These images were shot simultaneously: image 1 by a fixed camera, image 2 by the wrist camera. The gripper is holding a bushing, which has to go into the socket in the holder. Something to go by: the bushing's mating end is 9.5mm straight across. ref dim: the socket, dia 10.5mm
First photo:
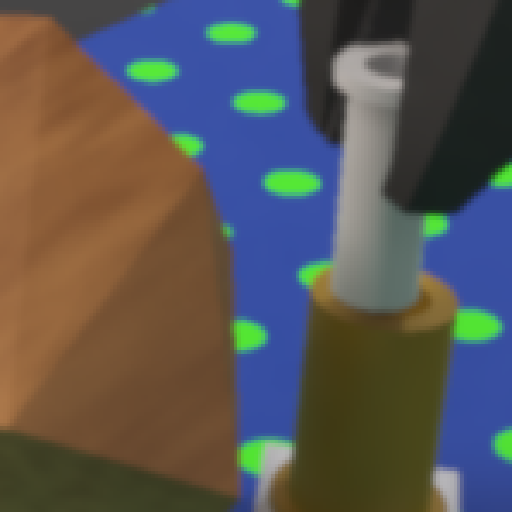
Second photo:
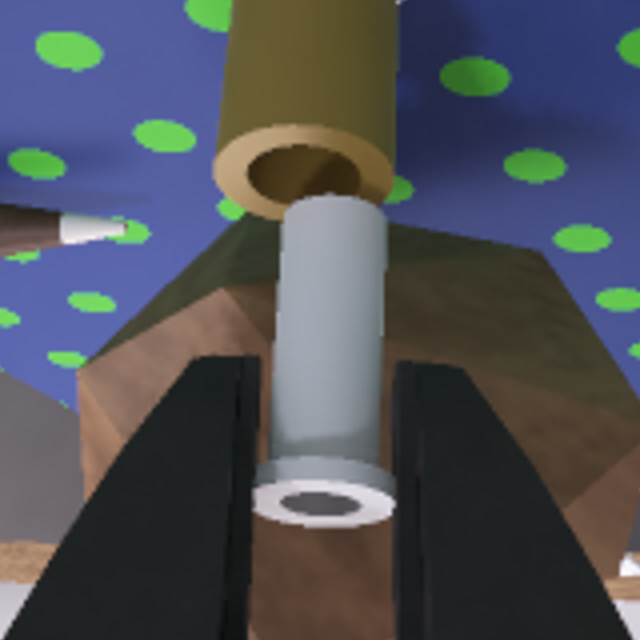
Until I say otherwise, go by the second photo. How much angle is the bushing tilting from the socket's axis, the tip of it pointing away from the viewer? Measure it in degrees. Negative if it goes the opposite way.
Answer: -2
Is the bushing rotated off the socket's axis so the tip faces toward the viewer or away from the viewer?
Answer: toward
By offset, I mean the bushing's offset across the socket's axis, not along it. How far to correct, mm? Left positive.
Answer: 3.1 mm
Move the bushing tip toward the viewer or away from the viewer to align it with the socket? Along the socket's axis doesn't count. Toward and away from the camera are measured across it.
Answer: toward
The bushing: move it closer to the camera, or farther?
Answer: Closer
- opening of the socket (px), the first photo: [384, 295]
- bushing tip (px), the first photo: [374, 290]
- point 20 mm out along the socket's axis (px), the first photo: [404, 135]
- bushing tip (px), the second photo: [334, 221]
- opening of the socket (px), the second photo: [304, 177]
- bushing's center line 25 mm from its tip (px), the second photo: [322, 478]
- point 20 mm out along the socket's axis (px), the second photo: [291, 376]
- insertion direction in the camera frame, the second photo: [0.06, -0.92, 0.40]
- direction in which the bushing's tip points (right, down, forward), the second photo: [0.05, -0.93, 0.37]
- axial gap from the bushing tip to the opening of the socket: 2.6 mm
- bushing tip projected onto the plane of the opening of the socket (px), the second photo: [336, 197]
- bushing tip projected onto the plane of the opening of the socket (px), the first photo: [371, 311]
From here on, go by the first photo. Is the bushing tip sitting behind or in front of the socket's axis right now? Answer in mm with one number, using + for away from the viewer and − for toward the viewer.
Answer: -4.3
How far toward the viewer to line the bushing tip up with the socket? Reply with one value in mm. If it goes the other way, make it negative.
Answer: -4.3
